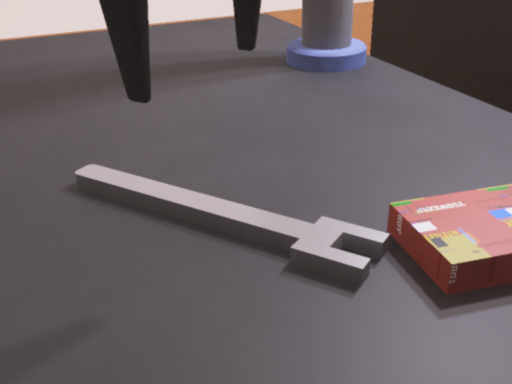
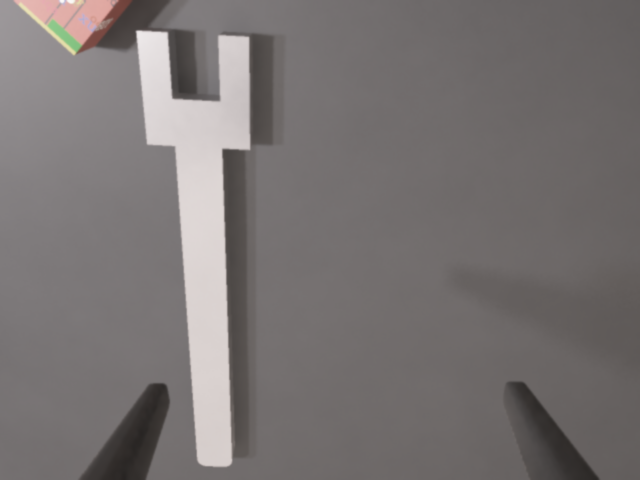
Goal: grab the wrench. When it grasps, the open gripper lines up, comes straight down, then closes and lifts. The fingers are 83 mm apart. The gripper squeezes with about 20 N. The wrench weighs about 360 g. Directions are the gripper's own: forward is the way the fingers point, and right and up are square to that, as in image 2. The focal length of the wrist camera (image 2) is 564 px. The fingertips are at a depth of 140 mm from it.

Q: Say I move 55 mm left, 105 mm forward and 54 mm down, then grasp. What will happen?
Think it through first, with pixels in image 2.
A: Open fingertips: (124, 326) and (304, 325)
Their height above the table: 6 mm
Way in: clear.
The fingers overlap it by 4 mm from their tips.
Width at the pads: 17 mm
Once gripped, the pads press on it head-on.
Weight: about 360 g
Center of mass: (207, 267), 30 mm horizontally from the middle of where it's gripped
The pads can hold that.
Answer: It's held firmly, and lifts cleanly.
